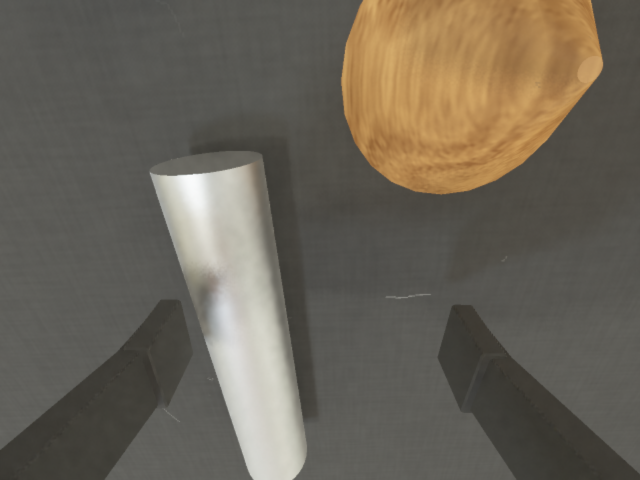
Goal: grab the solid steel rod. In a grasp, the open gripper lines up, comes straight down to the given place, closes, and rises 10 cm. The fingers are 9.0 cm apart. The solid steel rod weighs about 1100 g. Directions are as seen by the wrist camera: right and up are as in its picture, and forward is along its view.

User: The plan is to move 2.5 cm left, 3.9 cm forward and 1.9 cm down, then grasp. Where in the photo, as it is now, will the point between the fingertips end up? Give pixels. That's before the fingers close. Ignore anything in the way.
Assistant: (265, 345)

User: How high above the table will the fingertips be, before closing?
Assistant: 0.8 cm

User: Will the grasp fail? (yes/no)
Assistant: no

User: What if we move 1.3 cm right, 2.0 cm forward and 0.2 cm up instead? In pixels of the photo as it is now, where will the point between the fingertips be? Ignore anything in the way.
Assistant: (348, 310)

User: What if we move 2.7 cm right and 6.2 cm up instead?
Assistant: (392, 154)

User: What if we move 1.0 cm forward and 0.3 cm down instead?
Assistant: (316, 329)

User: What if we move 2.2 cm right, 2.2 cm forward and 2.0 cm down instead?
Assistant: (367, 361)
